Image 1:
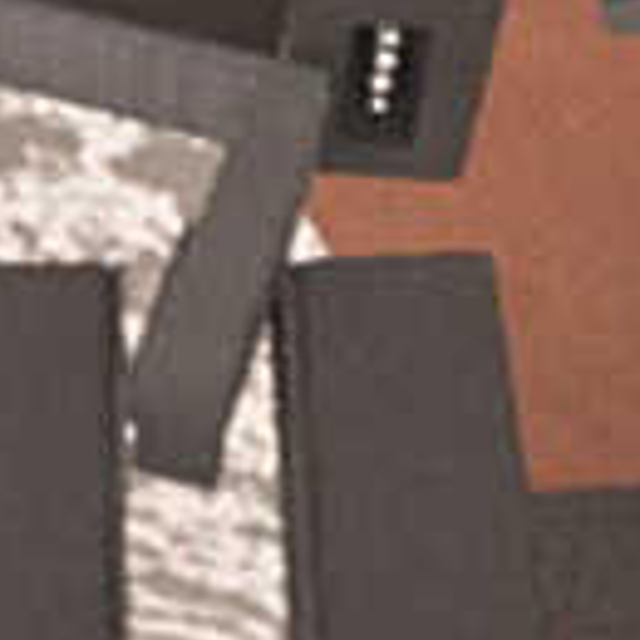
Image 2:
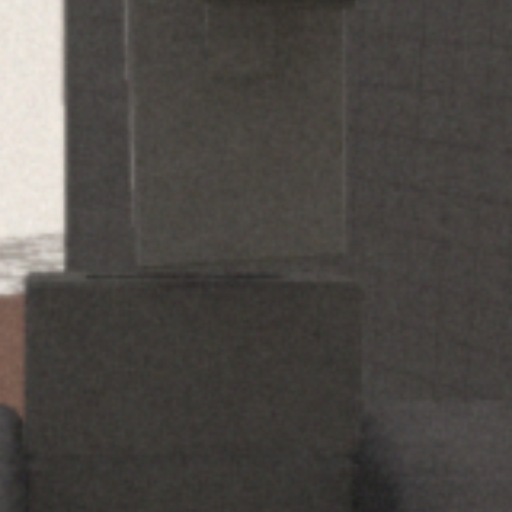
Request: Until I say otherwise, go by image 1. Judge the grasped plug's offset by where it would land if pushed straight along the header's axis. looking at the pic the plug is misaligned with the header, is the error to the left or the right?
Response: to the left
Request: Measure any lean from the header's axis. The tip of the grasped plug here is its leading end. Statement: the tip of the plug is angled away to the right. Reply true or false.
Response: true
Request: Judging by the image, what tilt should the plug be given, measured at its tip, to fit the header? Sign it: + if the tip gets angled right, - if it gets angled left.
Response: -10.5°
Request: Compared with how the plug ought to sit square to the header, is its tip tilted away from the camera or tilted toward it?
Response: Away from the camera
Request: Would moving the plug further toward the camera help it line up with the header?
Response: Yes
